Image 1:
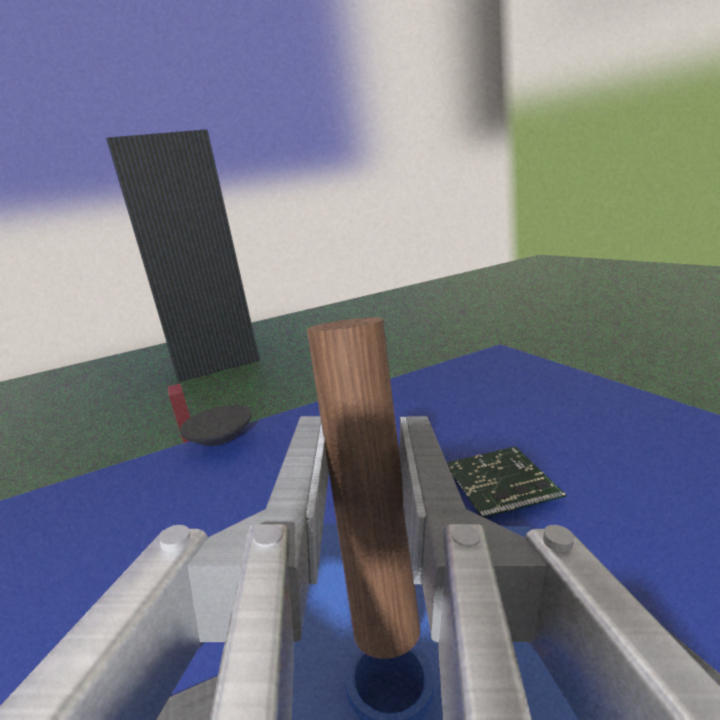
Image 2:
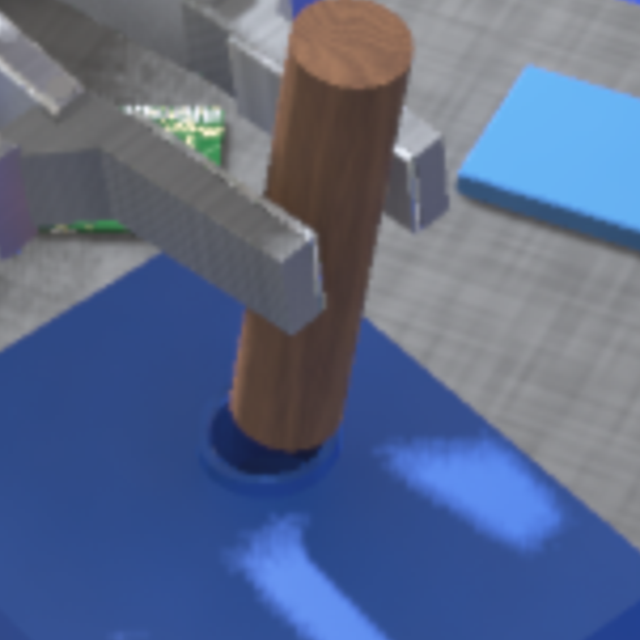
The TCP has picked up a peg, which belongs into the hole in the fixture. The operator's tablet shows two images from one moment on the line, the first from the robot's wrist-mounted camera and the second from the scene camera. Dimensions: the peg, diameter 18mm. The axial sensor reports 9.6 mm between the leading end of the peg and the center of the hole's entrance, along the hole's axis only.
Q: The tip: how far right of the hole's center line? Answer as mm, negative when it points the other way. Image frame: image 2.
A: 3.4

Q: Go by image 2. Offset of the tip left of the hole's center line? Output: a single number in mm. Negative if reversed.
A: -3.4

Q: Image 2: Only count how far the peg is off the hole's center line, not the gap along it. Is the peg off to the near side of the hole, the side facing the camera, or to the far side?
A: near

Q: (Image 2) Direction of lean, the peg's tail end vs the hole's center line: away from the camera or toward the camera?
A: toward

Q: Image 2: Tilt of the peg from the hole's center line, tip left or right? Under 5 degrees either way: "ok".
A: left
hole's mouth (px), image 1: (389, 674)
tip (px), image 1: (386, 630)
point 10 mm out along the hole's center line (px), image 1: (388, 647)
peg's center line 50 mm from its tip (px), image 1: (363, 457)
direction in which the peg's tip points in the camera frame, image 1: [0.13, 0.97, 0.19]
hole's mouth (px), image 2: (267, 428)
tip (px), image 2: (287, 405)
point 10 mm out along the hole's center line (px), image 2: (264, 386)
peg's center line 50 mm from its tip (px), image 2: (324, 196)
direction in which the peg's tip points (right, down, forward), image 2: [-0.09, 0.67, 0.73]
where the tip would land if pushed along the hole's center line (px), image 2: (290, 445)
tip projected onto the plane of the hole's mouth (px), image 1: (387, 656)
